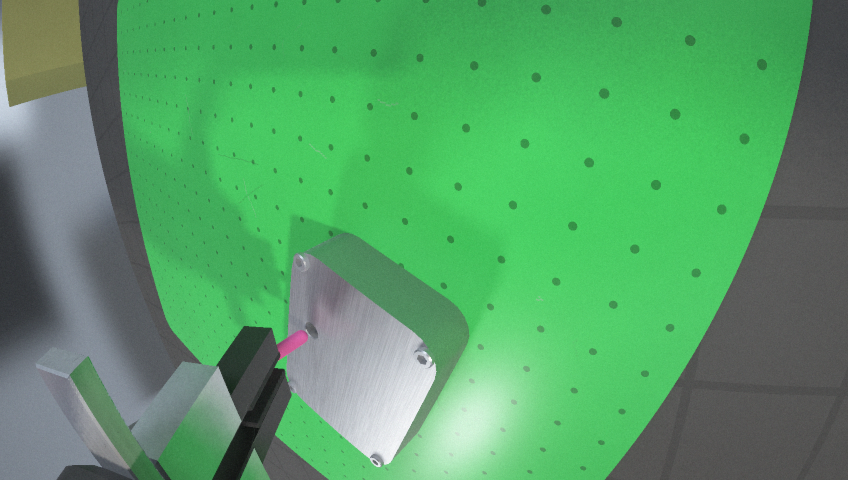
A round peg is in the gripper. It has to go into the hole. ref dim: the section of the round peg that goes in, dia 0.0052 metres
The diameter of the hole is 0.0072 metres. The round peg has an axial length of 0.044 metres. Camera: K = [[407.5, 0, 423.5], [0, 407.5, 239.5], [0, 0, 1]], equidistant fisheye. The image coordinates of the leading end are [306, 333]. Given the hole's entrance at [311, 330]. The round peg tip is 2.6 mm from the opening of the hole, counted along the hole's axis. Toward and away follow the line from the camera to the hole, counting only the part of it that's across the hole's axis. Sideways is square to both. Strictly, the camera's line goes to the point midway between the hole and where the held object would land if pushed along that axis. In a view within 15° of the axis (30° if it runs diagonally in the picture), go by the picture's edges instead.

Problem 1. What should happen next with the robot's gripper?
It's lined up and straight, so slide it straight in.
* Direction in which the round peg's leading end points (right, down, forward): [0.56, -0.35, 0.75]
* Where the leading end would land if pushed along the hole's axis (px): [311, 330]
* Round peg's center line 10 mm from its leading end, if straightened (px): [286, 346]
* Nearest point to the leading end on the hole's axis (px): [306, 333]
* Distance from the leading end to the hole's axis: 0 mm
